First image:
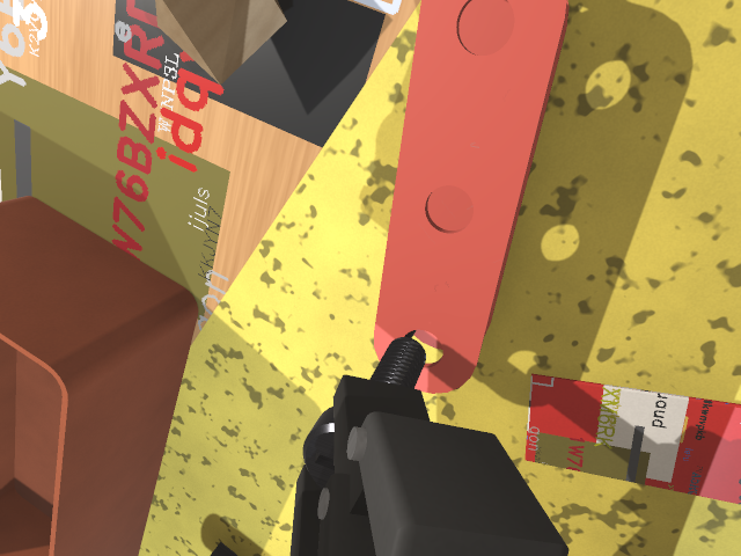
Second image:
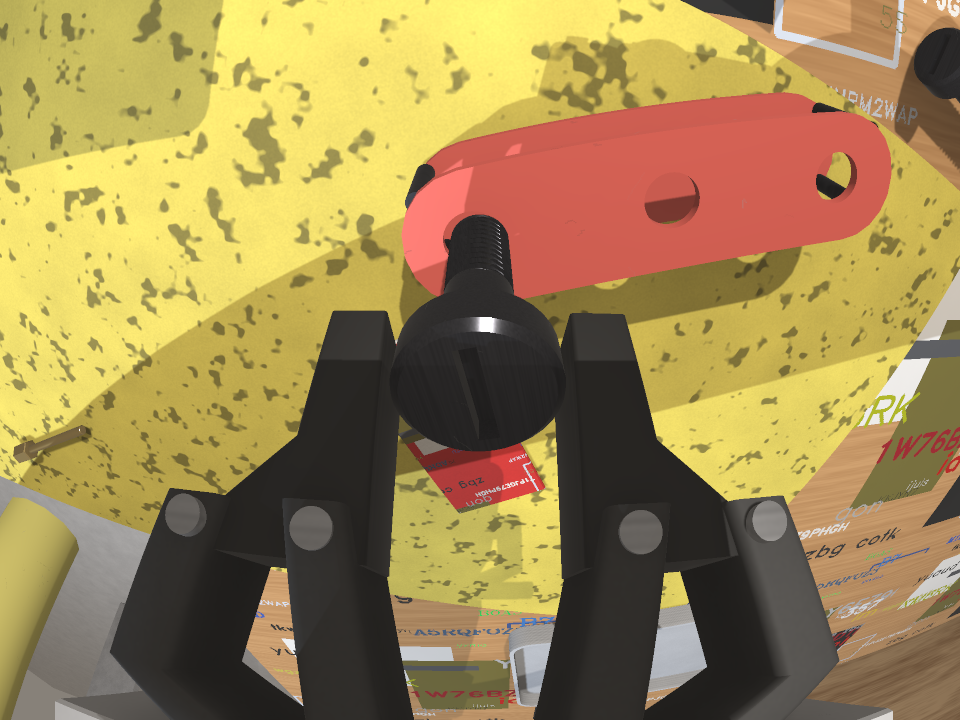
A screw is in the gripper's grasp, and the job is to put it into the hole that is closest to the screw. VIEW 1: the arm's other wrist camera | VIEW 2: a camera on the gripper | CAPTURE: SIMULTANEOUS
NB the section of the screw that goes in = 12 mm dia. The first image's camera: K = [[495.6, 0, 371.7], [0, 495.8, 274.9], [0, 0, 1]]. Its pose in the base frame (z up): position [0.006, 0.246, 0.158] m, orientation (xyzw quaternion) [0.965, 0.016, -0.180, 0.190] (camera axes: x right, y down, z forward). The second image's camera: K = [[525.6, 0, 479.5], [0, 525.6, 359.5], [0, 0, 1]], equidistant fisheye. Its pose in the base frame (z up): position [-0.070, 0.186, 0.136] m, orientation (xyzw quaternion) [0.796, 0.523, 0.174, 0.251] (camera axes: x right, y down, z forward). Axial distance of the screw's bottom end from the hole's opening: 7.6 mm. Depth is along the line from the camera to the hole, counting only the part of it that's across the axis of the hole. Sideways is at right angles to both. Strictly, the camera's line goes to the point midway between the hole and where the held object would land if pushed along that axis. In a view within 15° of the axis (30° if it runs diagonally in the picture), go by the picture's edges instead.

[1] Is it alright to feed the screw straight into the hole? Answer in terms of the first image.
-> No. Swing the screw's tail end 2° left, pivoting on its tip. Move the screw 0.31 cm right and 0.11 cm away from the camera. Then push it straight in.
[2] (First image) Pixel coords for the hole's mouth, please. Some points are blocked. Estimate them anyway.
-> (421, 349)
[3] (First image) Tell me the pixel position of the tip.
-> (407, 353)
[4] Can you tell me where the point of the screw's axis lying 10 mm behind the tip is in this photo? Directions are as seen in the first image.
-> (397, 372)
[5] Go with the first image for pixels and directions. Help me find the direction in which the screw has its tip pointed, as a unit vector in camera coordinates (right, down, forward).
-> [0.32, -0.39, 0.86]
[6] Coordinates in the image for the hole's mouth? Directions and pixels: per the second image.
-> (473, 239)
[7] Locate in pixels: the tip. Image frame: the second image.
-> (479, 240)
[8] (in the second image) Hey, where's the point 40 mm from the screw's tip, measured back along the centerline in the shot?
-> (477, 364)
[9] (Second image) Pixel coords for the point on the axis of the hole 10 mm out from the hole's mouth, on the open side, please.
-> (473, 258)
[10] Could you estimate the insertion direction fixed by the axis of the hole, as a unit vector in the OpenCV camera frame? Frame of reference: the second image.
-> [-0.01, -0.58, 0.81]
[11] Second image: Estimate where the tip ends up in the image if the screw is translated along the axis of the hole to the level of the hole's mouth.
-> (479, 226)
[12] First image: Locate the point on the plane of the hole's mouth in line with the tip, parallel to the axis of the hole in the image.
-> (414, 341)
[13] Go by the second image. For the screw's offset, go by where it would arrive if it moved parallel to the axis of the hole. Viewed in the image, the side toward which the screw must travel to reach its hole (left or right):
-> Left
